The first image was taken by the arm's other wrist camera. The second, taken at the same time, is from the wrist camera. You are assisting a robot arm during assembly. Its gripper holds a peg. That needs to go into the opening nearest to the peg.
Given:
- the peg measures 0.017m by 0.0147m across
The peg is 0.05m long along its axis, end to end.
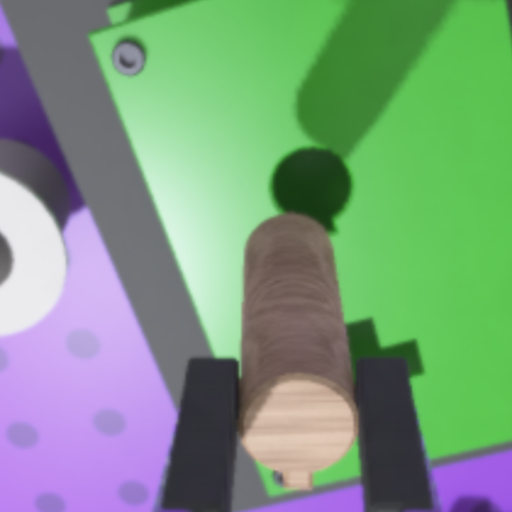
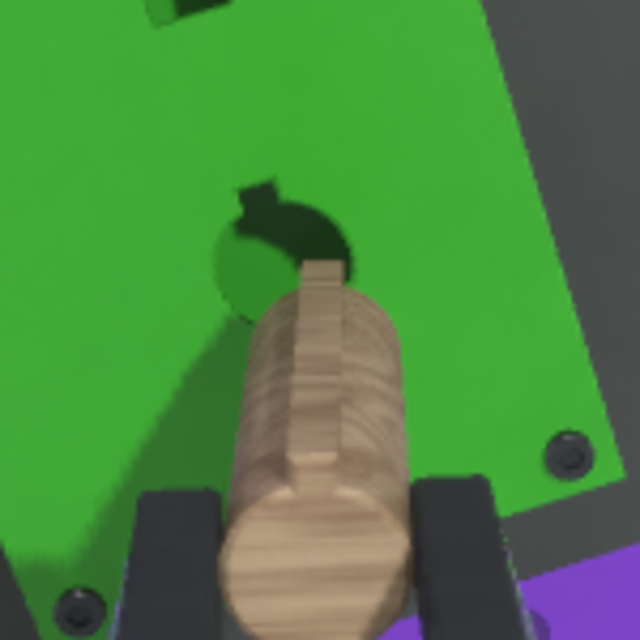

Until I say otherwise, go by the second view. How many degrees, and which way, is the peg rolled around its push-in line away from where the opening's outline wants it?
16.3° clockwise.
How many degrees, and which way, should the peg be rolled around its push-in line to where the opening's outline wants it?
16.3° counterclockwise.
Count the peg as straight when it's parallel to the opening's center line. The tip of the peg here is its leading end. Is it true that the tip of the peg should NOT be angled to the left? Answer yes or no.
no
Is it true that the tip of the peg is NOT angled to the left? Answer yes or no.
yes
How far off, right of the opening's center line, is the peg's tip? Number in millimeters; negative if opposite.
4
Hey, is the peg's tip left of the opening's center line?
No
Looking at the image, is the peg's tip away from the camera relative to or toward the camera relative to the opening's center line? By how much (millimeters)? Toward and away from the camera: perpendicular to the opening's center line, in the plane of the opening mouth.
Toward, 1 mm
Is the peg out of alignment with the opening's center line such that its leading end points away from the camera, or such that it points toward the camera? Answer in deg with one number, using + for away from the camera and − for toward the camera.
0.3
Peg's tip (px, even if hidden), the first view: [288, 254]
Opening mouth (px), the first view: [311, 187]
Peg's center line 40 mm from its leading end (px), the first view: [296, 385]
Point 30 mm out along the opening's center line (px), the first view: [313, 253]
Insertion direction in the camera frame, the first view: [0.00, -0.56, 0.83]
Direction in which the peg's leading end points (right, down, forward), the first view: [-0.03, -0.56, 0.83]
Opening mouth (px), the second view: [283, 269]
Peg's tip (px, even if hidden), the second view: [325, 353]
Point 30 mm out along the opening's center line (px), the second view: [283, 363]
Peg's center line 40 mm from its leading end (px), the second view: [319, 522]
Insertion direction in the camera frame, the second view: [-0.14, -0.32, 0.94]
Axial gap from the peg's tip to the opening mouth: 29 mm
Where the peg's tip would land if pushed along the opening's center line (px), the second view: [320, 263]
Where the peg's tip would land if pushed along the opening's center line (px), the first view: [289, 190]
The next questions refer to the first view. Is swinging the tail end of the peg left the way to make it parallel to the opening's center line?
Yes
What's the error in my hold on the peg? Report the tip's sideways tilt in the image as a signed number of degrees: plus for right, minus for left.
-1.8°
